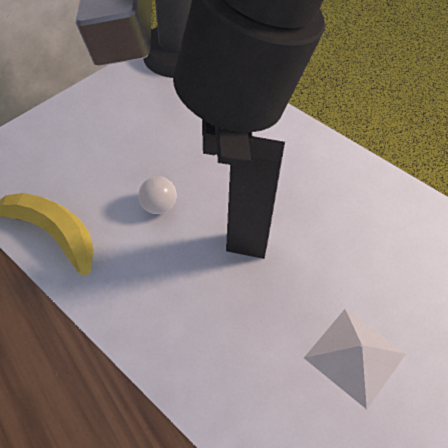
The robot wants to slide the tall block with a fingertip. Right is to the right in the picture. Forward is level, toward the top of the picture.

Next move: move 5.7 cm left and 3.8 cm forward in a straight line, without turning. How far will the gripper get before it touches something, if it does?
All the way
